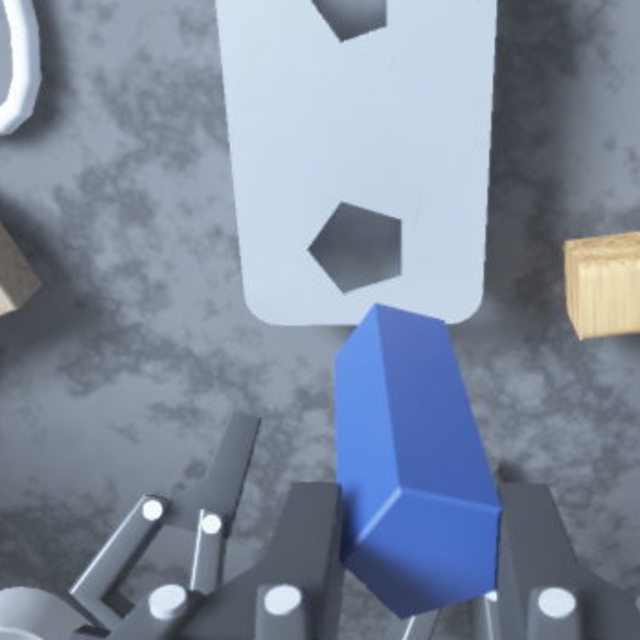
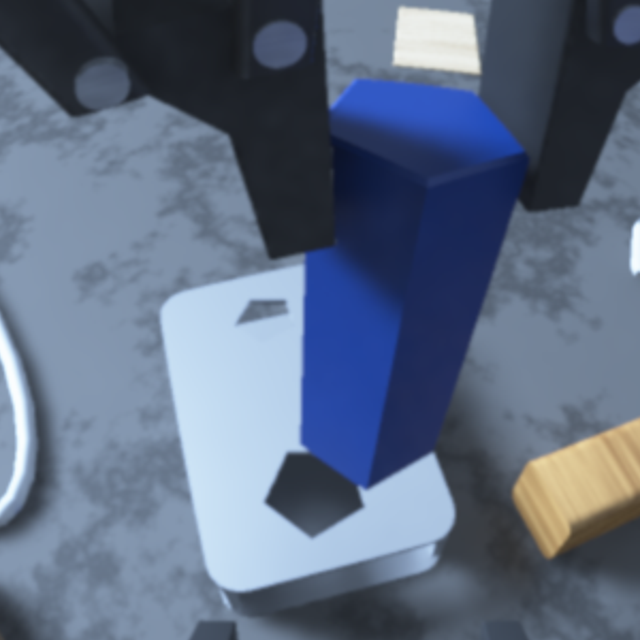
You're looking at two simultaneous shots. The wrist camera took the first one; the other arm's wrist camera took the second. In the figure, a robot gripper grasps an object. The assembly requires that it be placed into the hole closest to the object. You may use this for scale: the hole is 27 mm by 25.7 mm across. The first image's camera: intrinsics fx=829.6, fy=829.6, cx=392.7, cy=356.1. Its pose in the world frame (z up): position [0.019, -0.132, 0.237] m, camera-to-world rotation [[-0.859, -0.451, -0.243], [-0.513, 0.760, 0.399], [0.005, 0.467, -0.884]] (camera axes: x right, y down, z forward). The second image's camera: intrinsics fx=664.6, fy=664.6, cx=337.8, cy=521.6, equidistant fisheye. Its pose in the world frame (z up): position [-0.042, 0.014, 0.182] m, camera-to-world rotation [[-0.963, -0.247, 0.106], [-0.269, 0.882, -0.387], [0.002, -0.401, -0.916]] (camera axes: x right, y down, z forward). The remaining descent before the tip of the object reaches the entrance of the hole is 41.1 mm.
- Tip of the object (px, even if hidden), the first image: [395, 353]
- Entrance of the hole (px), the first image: [359, 249]
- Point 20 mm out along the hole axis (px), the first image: [356, 277]
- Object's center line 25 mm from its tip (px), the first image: [403, 407]
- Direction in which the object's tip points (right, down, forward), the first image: [-0.07, -0.45, 0.89]
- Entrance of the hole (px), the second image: [315, 489]
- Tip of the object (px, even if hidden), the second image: [366, 432]
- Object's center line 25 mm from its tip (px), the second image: [380, 353]
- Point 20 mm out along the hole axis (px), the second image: [312, 452]
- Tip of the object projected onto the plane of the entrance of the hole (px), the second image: [360, 515]
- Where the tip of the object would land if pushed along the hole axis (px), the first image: [394, 284]
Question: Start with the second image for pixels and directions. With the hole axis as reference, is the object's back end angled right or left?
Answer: Right
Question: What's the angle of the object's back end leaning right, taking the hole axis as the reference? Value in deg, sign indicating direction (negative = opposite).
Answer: 3
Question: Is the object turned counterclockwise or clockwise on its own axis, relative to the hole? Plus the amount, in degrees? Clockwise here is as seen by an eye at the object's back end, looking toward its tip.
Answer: 1° counterclockwise
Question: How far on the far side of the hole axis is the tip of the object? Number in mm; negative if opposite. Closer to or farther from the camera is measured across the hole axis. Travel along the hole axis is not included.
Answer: -7
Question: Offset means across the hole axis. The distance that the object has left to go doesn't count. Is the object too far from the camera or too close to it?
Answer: Too close to the camera, by 7 mm.
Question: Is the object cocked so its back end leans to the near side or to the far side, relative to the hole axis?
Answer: Far side
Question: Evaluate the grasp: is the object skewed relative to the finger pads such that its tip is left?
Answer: Yes
